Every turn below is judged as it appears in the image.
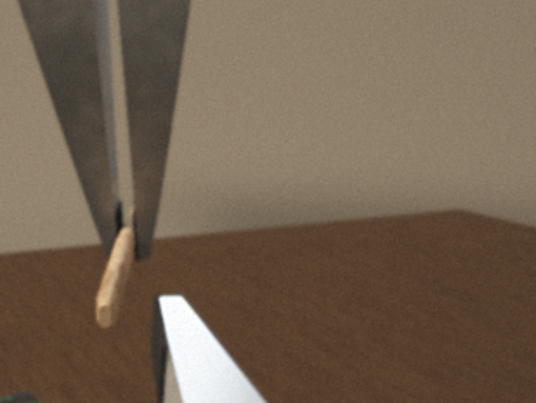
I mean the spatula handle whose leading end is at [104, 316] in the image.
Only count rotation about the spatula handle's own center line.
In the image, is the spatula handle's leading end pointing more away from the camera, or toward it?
Toward
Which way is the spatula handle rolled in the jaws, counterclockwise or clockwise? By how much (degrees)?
4.3° clockwise
